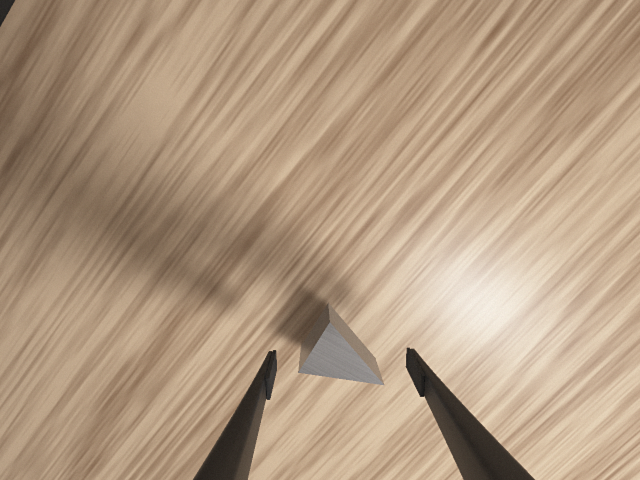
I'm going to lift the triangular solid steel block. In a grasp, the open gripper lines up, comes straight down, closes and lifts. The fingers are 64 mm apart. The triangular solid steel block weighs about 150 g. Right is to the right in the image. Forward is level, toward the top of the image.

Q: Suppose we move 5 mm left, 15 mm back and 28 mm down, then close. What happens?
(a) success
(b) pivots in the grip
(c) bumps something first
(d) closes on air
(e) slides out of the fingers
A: a
